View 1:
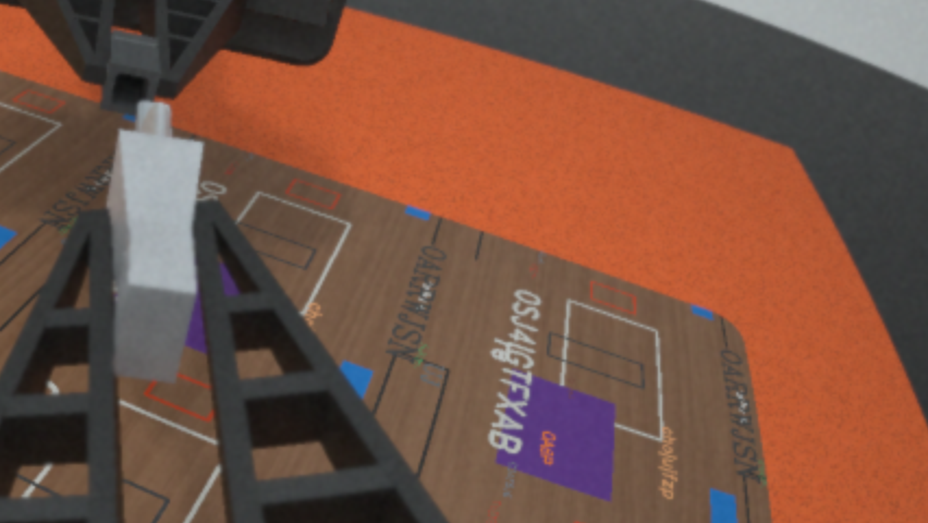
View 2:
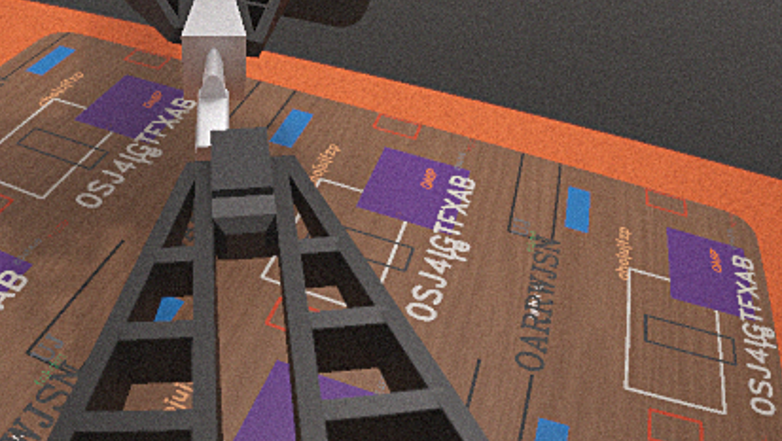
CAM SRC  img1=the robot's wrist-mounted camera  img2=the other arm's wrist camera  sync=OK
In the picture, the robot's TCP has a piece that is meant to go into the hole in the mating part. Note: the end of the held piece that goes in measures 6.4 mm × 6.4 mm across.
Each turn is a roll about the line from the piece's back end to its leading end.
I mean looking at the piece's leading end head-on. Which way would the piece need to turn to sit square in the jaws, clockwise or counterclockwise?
clockwise
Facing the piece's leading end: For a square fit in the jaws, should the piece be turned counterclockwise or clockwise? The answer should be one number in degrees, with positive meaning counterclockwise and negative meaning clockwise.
-14
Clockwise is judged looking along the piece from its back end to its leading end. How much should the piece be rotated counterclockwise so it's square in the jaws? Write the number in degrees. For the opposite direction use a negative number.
+14
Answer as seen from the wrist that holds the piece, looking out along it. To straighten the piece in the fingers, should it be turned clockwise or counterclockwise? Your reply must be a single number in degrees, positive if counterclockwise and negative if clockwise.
+14
